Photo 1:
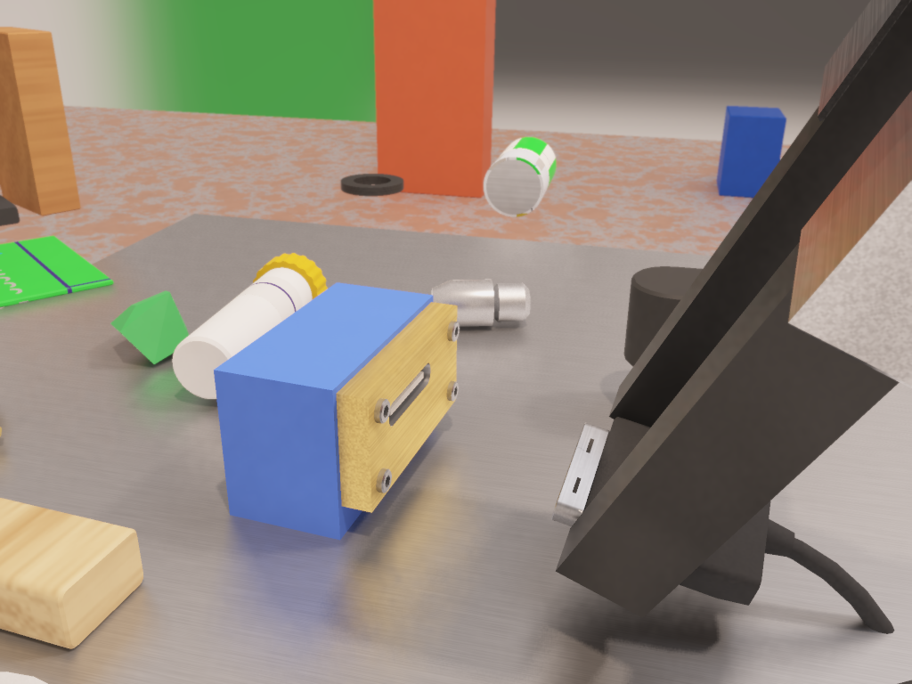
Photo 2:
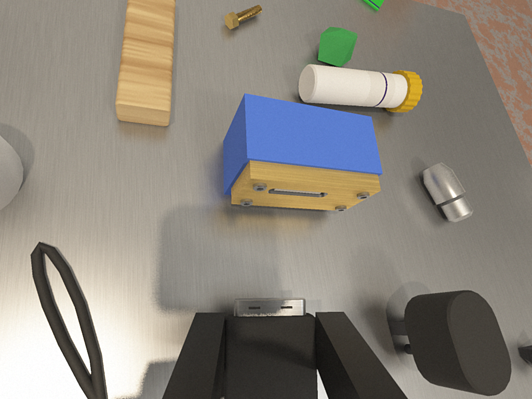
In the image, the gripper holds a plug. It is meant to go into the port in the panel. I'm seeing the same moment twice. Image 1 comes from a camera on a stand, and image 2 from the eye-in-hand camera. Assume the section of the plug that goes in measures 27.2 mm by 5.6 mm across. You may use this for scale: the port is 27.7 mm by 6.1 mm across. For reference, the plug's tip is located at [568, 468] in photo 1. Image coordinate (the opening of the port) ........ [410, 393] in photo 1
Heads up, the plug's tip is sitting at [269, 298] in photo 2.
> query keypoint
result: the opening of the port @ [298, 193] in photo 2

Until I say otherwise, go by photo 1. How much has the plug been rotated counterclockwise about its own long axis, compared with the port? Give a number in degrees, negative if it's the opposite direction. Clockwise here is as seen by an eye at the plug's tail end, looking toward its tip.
+16
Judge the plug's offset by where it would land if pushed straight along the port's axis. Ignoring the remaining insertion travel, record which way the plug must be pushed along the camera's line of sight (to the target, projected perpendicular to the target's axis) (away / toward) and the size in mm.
Away, 10 mm
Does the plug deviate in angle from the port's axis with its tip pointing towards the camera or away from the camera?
Towards
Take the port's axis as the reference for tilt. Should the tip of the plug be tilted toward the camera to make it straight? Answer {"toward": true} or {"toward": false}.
{"toward": false}
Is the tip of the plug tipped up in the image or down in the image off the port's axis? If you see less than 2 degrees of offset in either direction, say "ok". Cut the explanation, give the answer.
Up
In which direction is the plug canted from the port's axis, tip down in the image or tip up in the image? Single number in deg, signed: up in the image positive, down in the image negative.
+9
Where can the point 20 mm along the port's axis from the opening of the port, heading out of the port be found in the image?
[488, 406]
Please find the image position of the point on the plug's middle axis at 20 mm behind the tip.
[657, 499]
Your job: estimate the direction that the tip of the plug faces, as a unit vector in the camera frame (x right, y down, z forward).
[-0.93, -0.30, 0.20]
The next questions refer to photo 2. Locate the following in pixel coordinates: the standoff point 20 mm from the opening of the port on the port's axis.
[302, 238]
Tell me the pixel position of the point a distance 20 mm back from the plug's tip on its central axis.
[270, 354]
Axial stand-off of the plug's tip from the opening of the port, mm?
43 mm
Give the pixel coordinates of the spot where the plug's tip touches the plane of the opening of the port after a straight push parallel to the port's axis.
[263, 194]
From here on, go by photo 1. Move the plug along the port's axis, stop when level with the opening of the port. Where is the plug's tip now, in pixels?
[388, 435]
